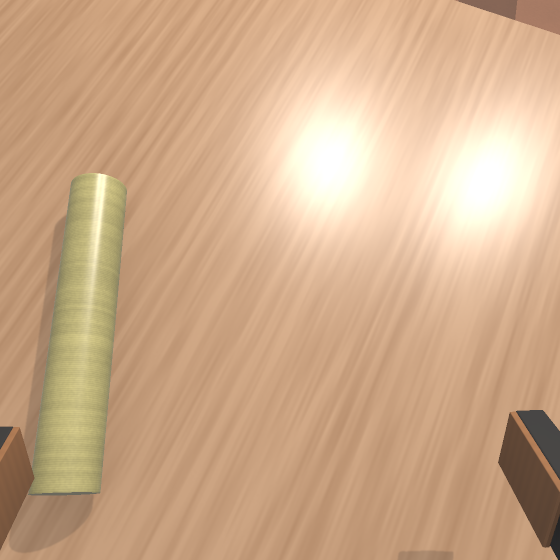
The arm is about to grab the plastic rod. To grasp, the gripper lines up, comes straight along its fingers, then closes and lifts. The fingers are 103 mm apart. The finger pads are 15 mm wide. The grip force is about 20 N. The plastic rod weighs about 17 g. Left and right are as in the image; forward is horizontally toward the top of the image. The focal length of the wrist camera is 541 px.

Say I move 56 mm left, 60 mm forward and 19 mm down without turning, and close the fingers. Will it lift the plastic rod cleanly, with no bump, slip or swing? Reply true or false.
true

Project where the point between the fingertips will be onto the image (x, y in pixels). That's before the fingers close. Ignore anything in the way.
(76, 238)

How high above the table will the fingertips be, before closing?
11 mm
